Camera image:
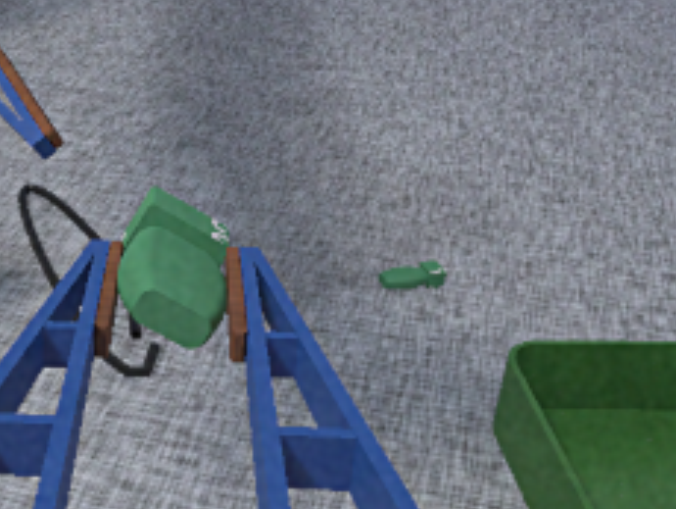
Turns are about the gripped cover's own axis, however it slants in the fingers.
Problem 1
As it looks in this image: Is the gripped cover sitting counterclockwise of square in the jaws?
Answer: no

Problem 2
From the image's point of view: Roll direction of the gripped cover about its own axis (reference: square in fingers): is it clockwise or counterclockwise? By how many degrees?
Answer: clockwise, 28 deg
